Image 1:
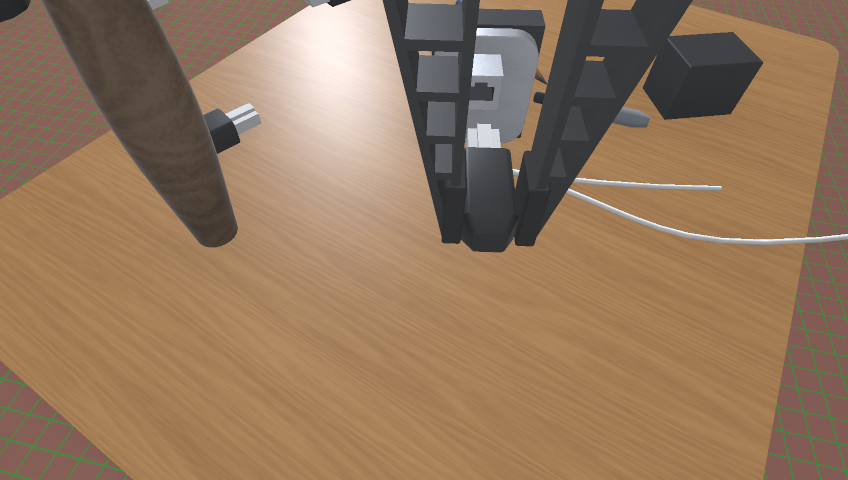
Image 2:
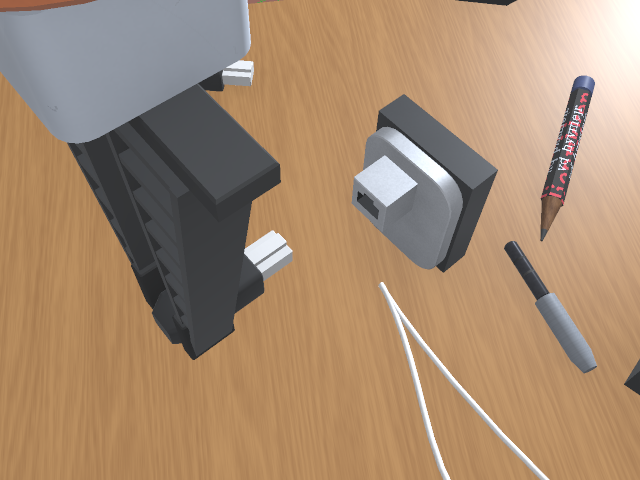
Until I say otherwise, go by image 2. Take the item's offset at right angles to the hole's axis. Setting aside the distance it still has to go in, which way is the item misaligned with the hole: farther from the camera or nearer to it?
Nearer
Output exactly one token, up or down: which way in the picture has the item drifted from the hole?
up
